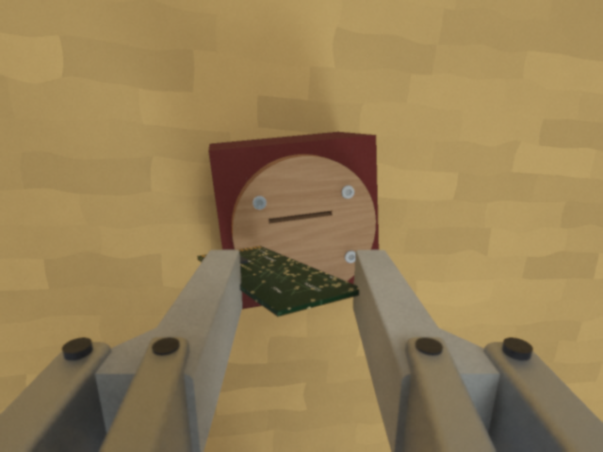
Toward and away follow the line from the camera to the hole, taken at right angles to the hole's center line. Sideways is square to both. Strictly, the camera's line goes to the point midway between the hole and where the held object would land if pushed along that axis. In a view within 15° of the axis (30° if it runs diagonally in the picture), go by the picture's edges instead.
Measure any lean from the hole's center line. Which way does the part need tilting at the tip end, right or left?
Right
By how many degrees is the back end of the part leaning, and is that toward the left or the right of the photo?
19°, toward the right.
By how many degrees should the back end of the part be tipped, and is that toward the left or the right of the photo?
19°, toward the left.
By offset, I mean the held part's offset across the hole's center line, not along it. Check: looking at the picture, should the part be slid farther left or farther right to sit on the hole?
Farther right
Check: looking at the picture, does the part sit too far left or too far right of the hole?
Too far left
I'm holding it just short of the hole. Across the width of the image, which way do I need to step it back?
To the right.
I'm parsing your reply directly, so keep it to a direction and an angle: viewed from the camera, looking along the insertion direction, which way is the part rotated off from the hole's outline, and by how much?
clockwise 4°
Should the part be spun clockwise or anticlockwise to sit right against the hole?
anticlockwise
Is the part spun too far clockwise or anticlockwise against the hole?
clockwise
